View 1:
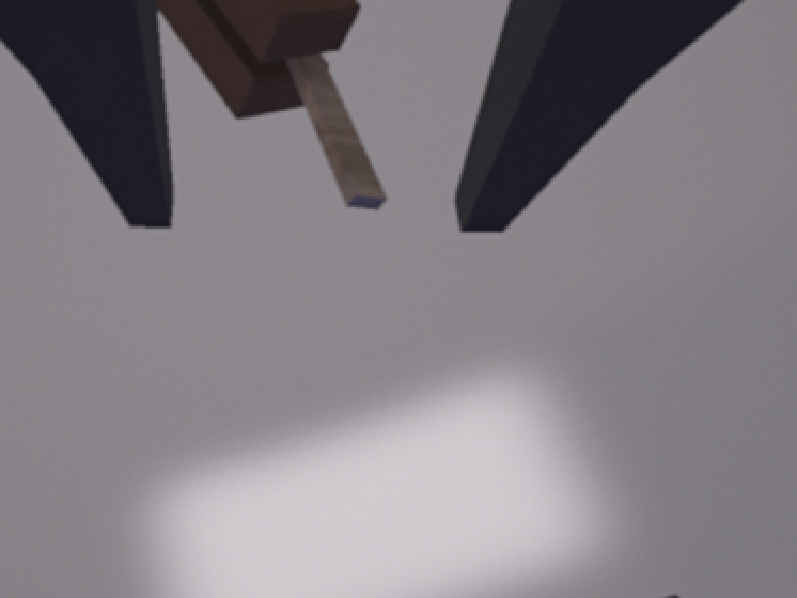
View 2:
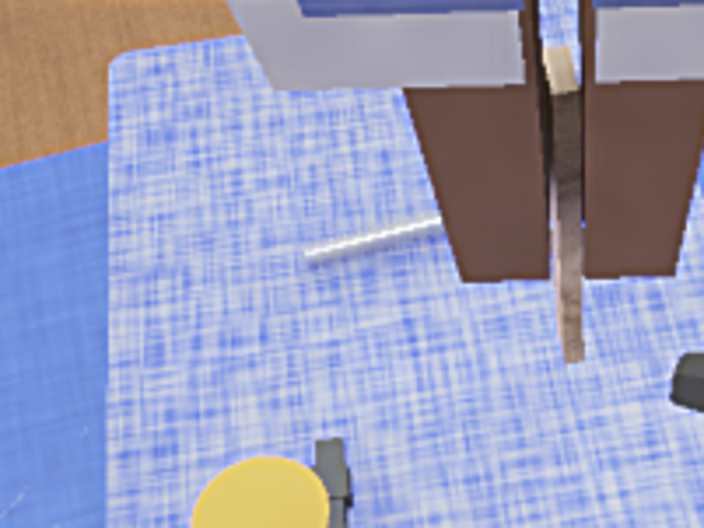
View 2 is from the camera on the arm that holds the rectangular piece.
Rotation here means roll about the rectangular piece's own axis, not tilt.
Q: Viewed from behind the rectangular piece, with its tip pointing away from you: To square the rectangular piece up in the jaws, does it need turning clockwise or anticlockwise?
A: clockwise
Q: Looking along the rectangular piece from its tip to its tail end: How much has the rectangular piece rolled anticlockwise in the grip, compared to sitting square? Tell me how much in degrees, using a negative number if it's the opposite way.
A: -9
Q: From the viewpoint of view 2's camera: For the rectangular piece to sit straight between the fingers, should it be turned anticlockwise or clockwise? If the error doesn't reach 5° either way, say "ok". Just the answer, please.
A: clockwise
